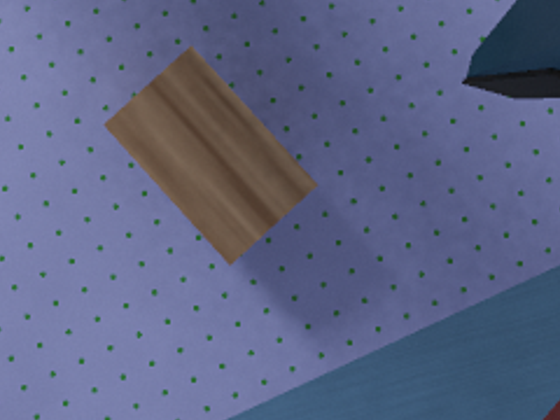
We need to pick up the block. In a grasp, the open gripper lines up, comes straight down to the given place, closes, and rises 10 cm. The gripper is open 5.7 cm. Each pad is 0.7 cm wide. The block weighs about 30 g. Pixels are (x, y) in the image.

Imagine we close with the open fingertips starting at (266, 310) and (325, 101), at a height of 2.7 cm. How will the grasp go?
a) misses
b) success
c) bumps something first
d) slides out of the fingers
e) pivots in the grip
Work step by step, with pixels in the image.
Way in: clear.
The fingers overlap it by 0.8 cm from their tips.
They meet a corner or a slope.
That's too steep for friction to hold.
Answer: d
